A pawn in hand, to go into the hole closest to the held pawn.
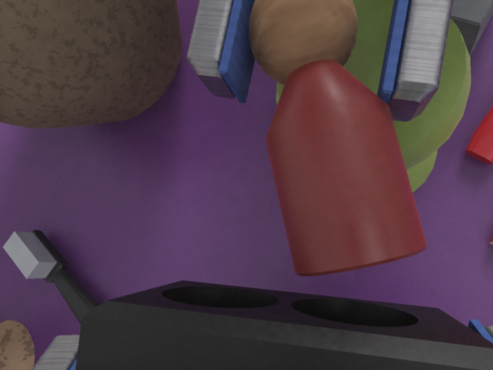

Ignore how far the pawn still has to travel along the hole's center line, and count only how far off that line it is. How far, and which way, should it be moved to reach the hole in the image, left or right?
0.7 mm left

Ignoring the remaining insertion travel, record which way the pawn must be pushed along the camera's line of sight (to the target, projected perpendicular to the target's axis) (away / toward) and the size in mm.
Away, 6.6 mm

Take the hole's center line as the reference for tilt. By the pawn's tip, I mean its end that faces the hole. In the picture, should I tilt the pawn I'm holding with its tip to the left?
Yes

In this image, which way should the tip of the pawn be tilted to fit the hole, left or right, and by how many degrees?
Left, 17 degrees

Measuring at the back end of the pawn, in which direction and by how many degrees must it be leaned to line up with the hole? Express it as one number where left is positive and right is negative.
-17°
